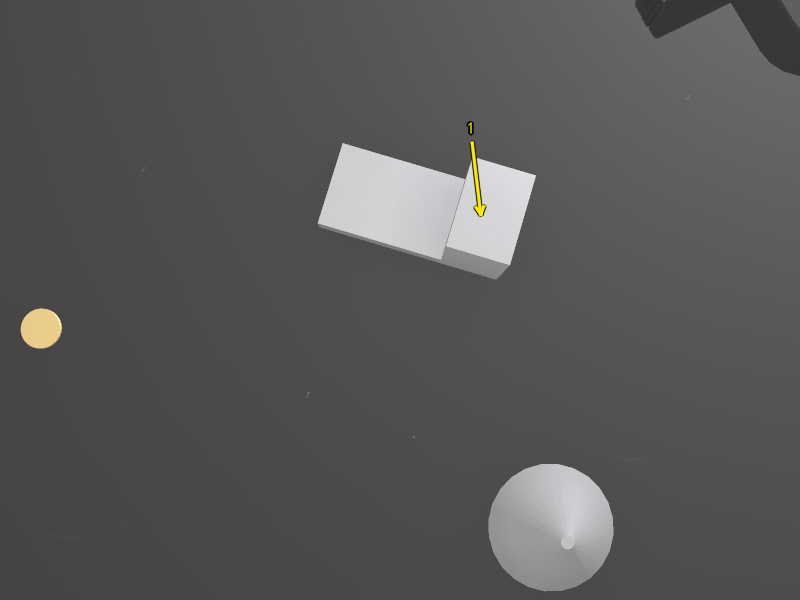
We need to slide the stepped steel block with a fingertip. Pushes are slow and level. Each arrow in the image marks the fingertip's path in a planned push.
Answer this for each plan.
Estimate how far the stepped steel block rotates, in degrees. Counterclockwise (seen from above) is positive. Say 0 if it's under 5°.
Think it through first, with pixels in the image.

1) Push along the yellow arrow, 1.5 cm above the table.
Center of mass: (455, 216)
Path: (472, 142) to (480, 214)
Looking along the push, its line passes 1.4 cm left of the center of mass.
Pushing on the left turns it clockwise.
Answer: -32
